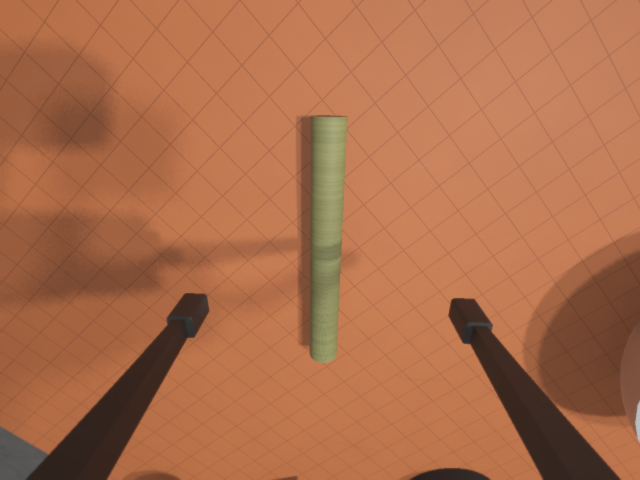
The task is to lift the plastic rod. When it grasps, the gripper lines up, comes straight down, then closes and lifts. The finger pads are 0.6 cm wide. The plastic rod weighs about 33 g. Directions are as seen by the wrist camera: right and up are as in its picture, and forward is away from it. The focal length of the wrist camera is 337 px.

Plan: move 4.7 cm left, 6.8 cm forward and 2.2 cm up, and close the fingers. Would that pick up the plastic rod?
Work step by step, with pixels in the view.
Open fingertips: [165, 243] and [321, 245]
Their height above the table: 0.5 cm
Way in: a finger hits the plastic rod at [325, 261].
Answer: No

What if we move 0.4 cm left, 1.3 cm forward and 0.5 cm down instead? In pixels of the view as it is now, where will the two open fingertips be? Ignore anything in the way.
[209, 309] and [426, 313]

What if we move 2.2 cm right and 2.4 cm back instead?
[252, 318] and [550, 324]
